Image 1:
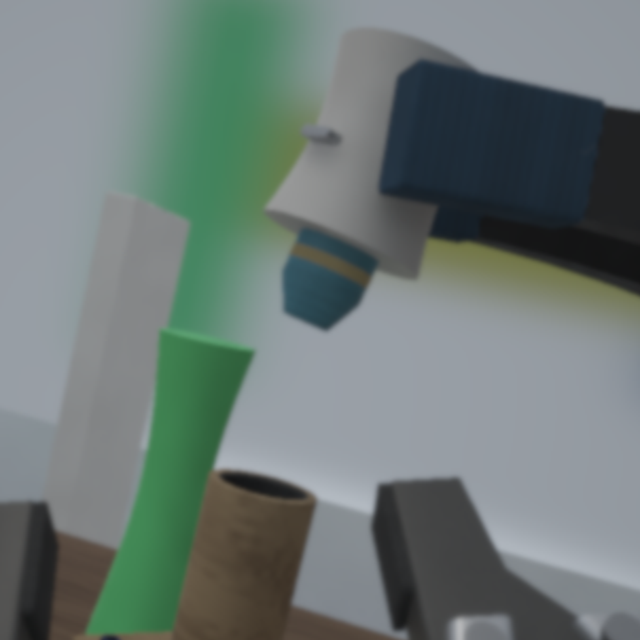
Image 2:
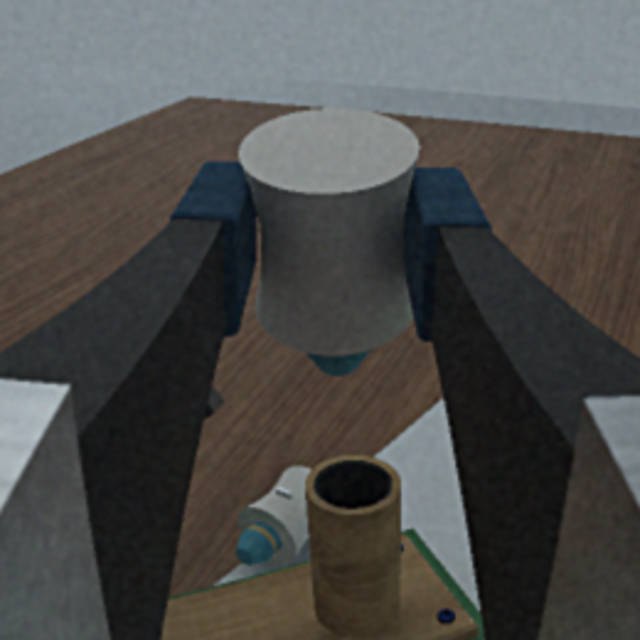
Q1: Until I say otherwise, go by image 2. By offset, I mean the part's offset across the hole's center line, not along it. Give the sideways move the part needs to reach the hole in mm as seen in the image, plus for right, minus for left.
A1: +2.1 mm

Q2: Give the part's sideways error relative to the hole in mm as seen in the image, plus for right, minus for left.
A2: -2.1 mm

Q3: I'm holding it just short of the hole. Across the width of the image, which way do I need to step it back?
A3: To the right.

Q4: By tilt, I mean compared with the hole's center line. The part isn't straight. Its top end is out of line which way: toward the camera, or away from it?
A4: toward

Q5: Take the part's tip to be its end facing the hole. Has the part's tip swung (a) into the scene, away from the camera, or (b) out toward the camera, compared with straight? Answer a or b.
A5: a

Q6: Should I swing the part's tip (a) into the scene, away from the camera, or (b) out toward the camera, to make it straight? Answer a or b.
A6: b
